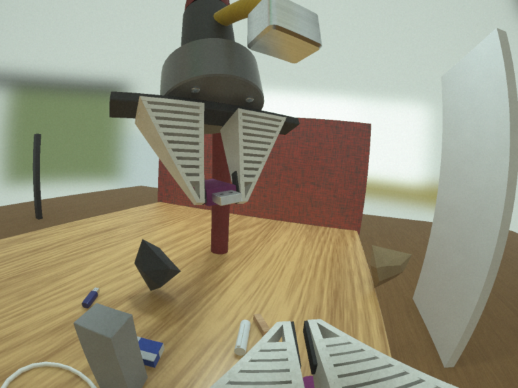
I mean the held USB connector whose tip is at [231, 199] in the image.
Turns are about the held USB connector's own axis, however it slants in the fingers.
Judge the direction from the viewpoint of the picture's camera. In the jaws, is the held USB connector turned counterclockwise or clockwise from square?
counterclockwise
